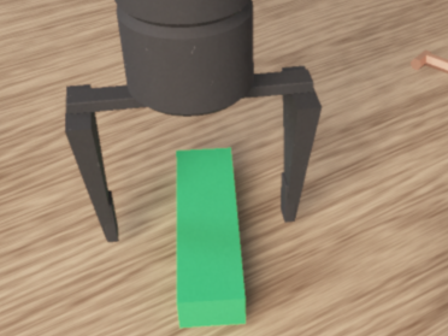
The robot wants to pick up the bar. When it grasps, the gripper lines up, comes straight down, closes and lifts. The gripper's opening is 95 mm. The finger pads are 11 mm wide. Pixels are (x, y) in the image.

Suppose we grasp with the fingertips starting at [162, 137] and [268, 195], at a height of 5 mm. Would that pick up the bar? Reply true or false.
false
